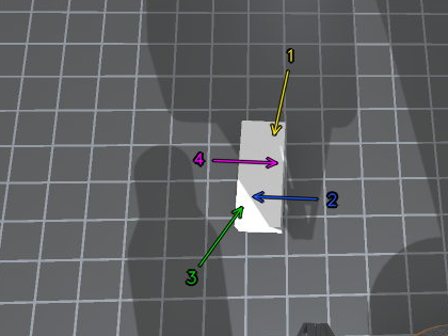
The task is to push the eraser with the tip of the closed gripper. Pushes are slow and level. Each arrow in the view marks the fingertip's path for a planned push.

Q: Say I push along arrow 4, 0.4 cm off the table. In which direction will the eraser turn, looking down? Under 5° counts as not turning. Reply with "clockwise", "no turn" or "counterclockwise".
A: clockwise

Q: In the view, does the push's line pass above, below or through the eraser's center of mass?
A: Above it

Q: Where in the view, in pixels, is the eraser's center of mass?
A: (262, 177)

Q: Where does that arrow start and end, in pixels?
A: From (213, 160) to (276, 163)
